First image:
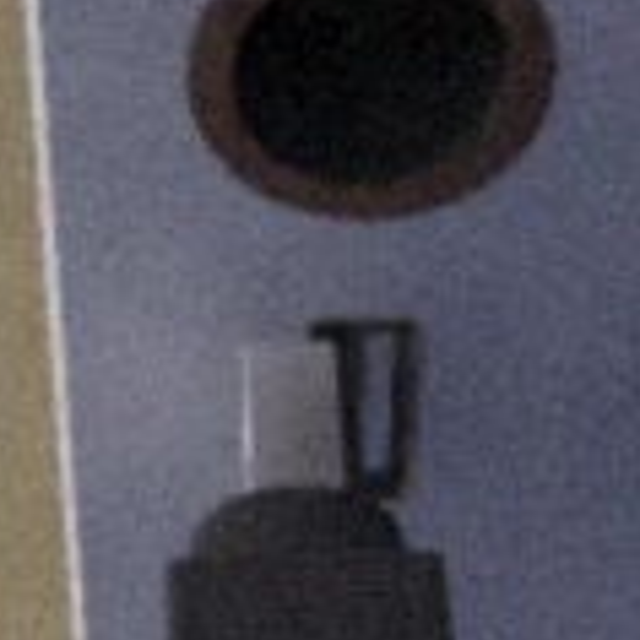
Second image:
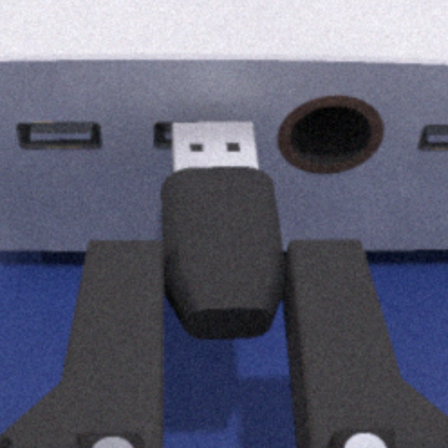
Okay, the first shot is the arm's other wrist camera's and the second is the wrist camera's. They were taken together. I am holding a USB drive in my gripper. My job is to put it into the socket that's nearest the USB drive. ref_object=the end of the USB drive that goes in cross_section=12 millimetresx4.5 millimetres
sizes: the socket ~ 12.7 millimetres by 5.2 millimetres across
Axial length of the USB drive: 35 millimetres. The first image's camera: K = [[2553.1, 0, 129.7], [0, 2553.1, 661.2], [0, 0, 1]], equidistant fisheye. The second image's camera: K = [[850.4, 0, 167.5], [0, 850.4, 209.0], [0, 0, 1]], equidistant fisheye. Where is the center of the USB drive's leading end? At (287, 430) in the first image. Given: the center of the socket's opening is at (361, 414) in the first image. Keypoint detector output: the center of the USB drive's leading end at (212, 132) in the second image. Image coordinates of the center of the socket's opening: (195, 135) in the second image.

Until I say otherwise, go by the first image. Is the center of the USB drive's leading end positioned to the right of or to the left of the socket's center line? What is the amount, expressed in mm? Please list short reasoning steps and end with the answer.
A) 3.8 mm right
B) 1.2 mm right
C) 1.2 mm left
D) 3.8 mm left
Leading end at (287, 430), socket at (361, 414)
Gap along the axis ≈ 3.5 mm
Pushed straight in, it lands at (284, 383)
Its miss has a component of 73.7 px to the left
Scale that way ≈ 19.33 px/mm
Offset = 73.7 / 19.33 = 3.8 mm
Answer: D

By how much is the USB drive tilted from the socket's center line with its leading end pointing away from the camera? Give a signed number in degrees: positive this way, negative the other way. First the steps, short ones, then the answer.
If it were straight, the USB drive would be seen about 43° from end-on
It's seen about 42° from end-on
Its tail end leans 43 - 42 = 1° nearer to the camera, so its leading end points further from the camera
Answer: 1

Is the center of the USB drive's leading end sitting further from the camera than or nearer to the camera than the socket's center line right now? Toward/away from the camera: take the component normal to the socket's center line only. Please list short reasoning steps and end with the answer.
The first image: leading end at (287, 430), socket at (361, 414)
The second image: leading end at (212, 132), socket at (195, 135)
Let g be the gap along the axis, d the offset away from the first image's camera, and s the offset to the right in the first image
s ≈ -3.8 mm
In the first image it looks 0.4 mm out along the axis: 0.68 g + 0.73 d + 0.02 s = 0.4
In the second image it looks 2.5 mm across the axis (right is positive): -1.0 d + 0.03 s = 2.5
Solving: g = 3.5 mm, d = -2.6 mm
Answer: nearer

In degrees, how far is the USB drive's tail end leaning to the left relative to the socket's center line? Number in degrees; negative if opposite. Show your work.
Leading end at (287, 430)
10 mm back along its center line: (295, 570)
If it were straight, that would be at (296, 573)
The difference has a component of 1.4 px to the left
At about 20.98 px/mm, that's 1.4 / 20.98 = 0.1 mm
Its tail end leans asin(0.1 / 10) = 1° that way, so its leading end points to the right
Answer: 1

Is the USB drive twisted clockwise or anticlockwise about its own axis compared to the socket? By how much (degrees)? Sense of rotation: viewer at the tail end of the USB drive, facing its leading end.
0 deg

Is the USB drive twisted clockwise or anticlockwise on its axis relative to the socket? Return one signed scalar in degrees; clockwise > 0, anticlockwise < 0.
0

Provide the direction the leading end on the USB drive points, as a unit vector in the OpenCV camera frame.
[0.01, -0.73, 0.68]

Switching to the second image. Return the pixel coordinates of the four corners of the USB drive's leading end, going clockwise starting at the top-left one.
(172, 121), (252, 120), (250, 142), (172, 143)

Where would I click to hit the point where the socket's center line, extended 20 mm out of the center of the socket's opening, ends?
(198, 232)

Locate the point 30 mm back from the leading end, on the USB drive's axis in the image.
(225, 292)

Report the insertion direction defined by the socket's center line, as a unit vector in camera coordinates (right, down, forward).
[0.00, -0.75, 0.66]

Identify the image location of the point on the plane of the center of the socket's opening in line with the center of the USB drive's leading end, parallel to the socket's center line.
(211, 116)

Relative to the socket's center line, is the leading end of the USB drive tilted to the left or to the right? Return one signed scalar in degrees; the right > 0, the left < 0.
-1

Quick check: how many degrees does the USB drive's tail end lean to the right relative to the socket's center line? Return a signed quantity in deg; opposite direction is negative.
1

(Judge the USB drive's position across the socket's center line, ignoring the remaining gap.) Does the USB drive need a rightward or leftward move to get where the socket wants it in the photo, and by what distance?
Leftward, 2.5 mm
